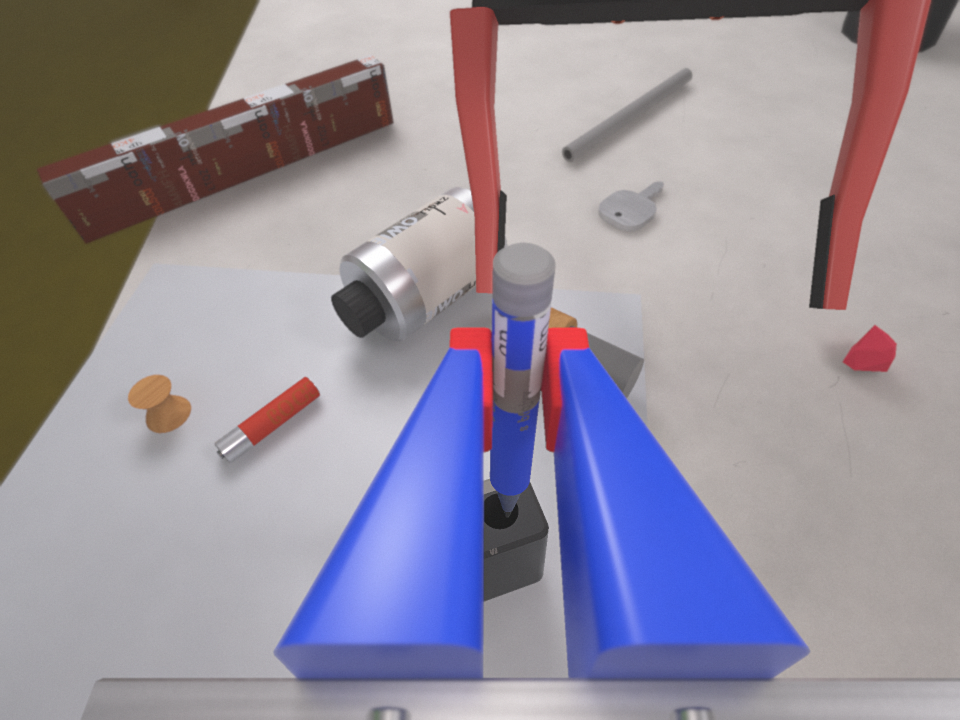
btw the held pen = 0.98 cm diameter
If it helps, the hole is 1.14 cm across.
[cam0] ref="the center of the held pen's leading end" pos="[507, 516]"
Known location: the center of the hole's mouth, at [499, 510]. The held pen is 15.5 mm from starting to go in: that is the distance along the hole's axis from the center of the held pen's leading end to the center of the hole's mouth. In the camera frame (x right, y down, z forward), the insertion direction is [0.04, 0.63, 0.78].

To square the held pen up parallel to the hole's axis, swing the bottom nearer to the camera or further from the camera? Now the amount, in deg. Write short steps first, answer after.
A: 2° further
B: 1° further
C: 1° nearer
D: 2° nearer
Bottom at [507, 516]
50 mm back along its center line: [514, 407]
If it were straight, that would be at [505, 415]
The difference has a component of 7.5 px further from the camera
At about 4.11 px/mm, that's 7.5 / 4.11 = 1.8 mm
Its top leans asin(1.8 / 50) = 2° that way, so its bottom points nearer to the camera
=> A
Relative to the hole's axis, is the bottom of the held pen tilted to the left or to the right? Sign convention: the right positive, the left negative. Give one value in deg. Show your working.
Bottom at [507, 516]
50 mm back along its center line: [514, 407]
If it were straight, that would be at [505, 415]
The difference has a component of 9.1 px to the right
At about 4.88 px/mm, that's 9.1 / 4.88 = 1.9 mm
Its top leans asin(1.9 / 50) = 2° that way, so its bottom points to the left
=> -2
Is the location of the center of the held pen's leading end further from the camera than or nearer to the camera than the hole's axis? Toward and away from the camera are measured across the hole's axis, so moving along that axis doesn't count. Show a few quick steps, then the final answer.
Bottom at [507, 516], hole at [499, 510]
Gap along the axis ≈ 15.5 mm
Pushed straight in, it lands at [507, 538]
Its miss has a component of 27.2 px nearer to the camera
Scale that way ≈ 3.27 px/mm
Offset = 27.2 / 3.27 = 8.3 mm
=> nearer
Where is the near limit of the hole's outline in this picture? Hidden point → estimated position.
[500, 529]
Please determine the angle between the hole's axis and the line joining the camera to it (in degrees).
24°
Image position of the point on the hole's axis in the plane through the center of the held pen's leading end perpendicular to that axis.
[498, 487]
